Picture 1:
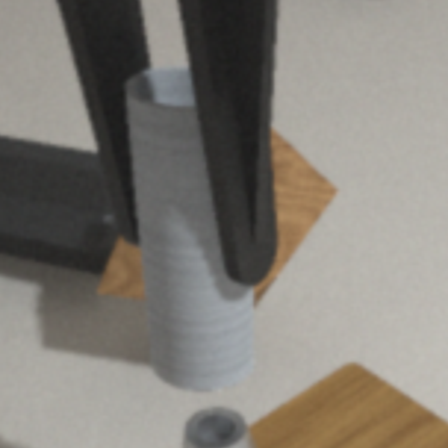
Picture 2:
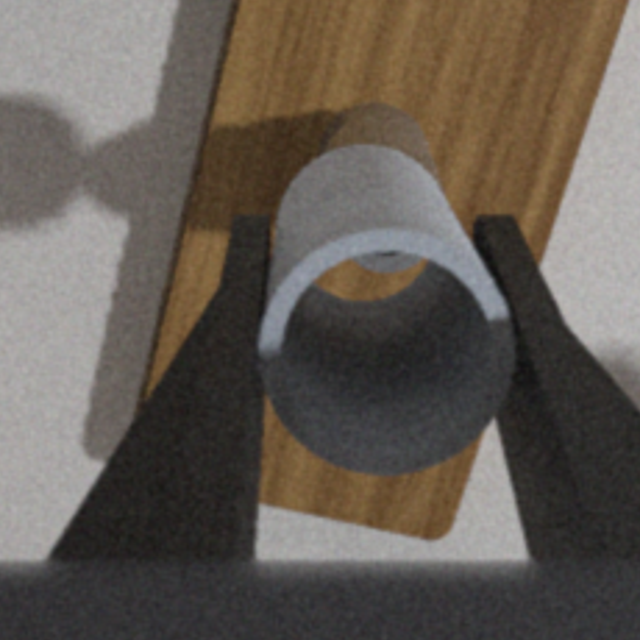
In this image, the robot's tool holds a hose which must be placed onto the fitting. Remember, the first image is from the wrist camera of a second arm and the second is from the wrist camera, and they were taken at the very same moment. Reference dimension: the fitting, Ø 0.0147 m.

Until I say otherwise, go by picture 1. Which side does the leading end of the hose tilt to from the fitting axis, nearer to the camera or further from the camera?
Nearer
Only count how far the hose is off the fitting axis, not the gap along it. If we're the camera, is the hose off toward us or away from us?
away from us
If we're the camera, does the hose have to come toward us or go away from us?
toward us
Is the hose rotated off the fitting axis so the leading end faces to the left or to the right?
Left
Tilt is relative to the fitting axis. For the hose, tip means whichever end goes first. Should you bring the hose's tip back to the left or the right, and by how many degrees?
The right, 4°
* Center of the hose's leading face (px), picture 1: (203, 363)
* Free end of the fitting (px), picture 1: (215, 428)
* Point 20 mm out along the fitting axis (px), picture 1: (203, 341)
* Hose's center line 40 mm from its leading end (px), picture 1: (190, 140)
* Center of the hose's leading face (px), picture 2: (363, 230)
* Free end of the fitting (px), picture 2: (388, 225)
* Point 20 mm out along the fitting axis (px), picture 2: (401, 287)
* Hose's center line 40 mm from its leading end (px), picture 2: (381, 327)
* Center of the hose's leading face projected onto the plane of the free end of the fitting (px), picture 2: (358, 198)
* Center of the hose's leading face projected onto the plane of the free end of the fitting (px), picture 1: (210, 411)
